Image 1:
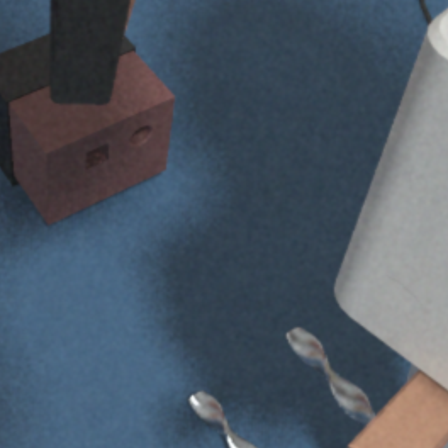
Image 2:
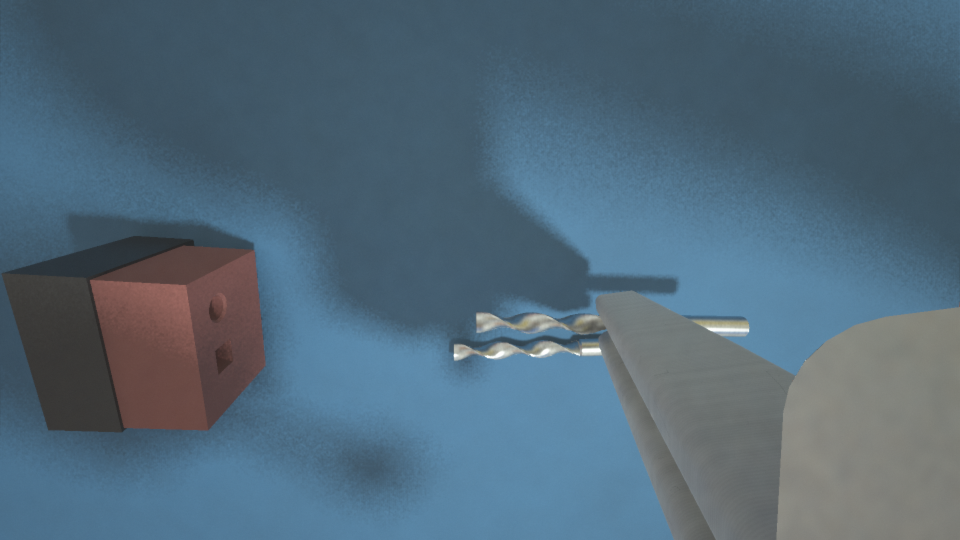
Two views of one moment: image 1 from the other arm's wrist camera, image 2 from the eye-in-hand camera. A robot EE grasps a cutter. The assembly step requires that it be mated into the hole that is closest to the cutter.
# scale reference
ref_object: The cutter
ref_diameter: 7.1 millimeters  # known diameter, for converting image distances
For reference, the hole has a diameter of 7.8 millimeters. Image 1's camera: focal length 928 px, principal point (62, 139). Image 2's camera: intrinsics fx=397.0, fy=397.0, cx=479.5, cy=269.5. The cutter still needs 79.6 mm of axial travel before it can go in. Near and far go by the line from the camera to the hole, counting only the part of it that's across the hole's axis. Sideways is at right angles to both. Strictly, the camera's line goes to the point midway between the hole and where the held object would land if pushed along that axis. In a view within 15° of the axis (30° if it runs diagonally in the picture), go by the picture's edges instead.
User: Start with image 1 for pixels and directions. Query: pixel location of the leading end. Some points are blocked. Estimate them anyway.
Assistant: (293, 331)
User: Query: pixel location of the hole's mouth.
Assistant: (141, 136)
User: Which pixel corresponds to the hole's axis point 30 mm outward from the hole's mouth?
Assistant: (194, 200)
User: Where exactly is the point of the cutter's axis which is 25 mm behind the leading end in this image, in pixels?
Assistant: (356, 405)
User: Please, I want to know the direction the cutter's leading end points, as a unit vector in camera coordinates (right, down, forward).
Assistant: [-0.52, -0.66, 0.54]
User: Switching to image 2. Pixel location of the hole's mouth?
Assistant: (218, 307)
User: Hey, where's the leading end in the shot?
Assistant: (476, 322)
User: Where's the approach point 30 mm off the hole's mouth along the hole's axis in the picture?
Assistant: (318, 313)
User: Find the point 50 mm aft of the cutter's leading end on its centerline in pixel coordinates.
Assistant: (624, 324)
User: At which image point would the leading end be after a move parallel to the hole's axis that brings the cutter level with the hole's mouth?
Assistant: (222, 309)
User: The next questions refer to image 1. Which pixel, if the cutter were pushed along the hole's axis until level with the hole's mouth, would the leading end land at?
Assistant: (137, 142)
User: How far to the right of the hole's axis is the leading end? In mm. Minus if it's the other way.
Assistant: -2
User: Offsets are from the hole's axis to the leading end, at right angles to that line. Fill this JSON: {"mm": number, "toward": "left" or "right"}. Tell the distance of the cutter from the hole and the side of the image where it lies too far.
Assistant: {"mm": 2, "toward": "left"}
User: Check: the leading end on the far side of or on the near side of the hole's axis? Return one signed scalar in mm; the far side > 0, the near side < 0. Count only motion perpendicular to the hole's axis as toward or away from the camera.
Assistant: +1
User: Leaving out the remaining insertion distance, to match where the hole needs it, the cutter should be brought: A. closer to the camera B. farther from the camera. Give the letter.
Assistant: A
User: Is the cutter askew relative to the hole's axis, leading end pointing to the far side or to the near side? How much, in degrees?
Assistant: near side, 2°
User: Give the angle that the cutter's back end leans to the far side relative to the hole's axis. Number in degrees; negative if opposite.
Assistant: +2
